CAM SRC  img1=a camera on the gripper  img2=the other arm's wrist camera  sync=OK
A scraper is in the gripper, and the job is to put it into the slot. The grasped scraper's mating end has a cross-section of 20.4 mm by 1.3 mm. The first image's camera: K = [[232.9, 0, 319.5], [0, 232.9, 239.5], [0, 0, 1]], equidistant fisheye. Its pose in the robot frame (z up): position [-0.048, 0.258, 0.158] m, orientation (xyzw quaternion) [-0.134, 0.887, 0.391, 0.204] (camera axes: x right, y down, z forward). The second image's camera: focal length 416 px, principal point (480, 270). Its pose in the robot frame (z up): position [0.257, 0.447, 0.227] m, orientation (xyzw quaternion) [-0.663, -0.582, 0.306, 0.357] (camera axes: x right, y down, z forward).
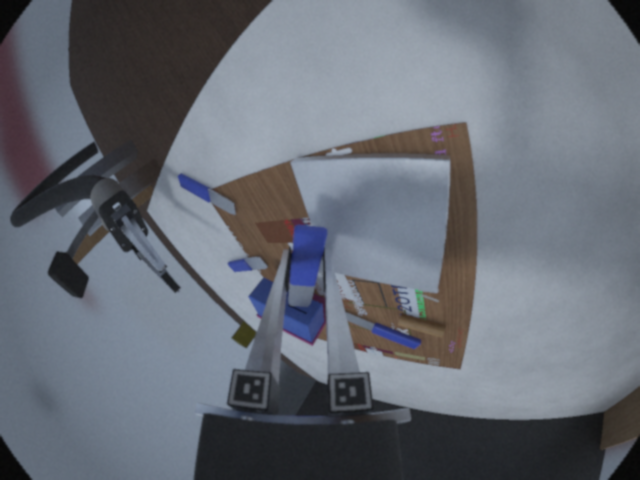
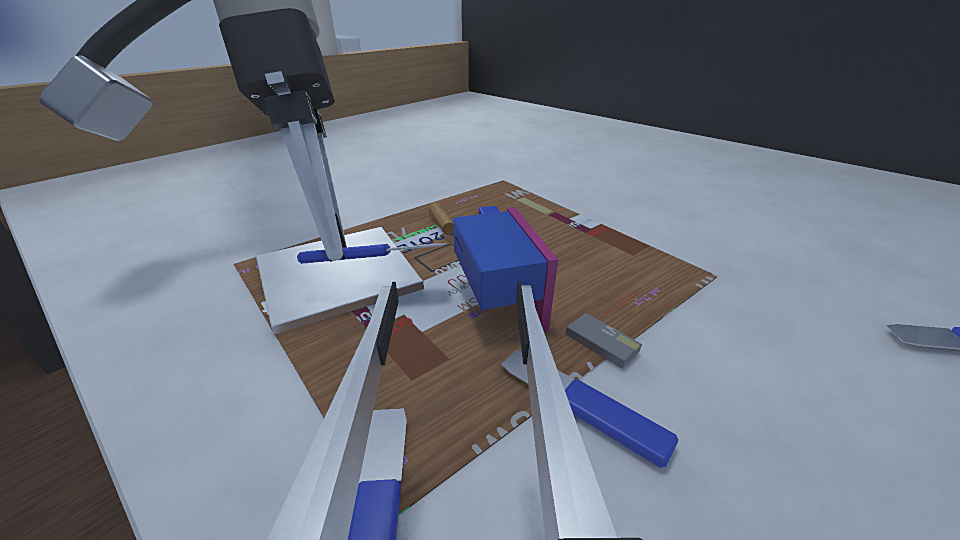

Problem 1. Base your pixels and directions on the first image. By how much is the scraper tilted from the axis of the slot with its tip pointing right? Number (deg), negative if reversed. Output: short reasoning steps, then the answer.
Tip at (298, 305)
50 mm back along its center line: (303, 276)
If it were straight, that would be at (290, 274)
The difference has a component of 11.6 px right
At about 1.3 px/mm, that's 11.6 / 1.3 = 8.9 mm
Its back end leans asin(8.9 / 50) = 10° that way, so its tip points left
Final answer: -10
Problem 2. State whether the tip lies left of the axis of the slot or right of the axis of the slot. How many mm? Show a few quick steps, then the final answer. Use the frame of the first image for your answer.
Tip at (298, 305), slot at (297, 309)
Gap along the axis ≈ 8.7 mm
Pushed straight in, it lands at (300, 310)
Its miss has a component of 2.3 px right
Scale that way ≈ 1.02 px/mm
Offset = 2.3 / 1.02 = 2.3 mm
Final answer: 2.3 mm right
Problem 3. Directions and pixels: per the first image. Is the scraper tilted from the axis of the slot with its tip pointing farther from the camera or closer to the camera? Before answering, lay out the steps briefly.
Tip at (298, 305)
50 mm back along its center line: (303, 276)
If it were straight, that would be at (290, 274)
The difference has a component of 4.4 px closer to the camera
At about 1.03 px/mm, that's 4.4 / 1.03 = 4.3 mm
Its back end leans asin(4.3 / 50) = 5° that way, so its tip points farther from the camera
Final answer: Farther
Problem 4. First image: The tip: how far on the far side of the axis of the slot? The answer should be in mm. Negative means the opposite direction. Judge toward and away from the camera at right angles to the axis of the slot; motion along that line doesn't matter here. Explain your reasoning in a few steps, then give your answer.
The first image: tip at (298, 305), slot at (297, 309)
The second image: tip at (446, 244), slot at (459, 244)
Let g be the gap along the axis, d the offset away from the first image's camera, and s the offset to the right in the first image
s ≈ 2.3 mm
In the first image it looks 2.6 mm out along the axis: 0.49 g + 0.87 d - 0.01 s = 2.6
In the second image it looks 9.0 mm out along the axis: 0.98 g - 0.04 d + 0.19 s = 9.0
Solving: g = 8.7 mm, d = -1.9 mm
Final answer: -1.9
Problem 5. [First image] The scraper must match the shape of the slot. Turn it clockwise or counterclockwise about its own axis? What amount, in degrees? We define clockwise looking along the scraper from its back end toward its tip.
28 degrees clockwise
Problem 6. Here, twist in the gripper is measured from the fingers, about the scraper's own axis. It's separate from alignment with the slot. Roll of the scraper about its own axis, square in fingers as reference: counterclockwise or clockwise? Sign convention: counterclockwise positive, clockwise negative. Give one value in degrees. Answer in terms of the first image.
0
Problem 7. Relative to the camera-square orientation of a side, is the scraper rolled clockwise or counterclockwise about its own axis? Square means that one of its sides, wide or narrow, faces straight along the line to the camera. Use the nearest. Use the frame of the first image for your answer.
Counterclockwise
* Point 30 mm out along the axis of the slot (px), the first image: (292, 293)
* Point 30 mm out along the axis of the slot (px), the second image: (417, 249)
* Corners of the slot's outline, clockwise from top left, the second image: (455, 235), (462, 250), (462, 253), (455, 238)
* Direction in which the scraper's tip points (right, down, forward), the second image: [0.99, -0.10, 0.05]
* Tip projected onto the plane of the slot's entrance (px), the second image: (458, 242)
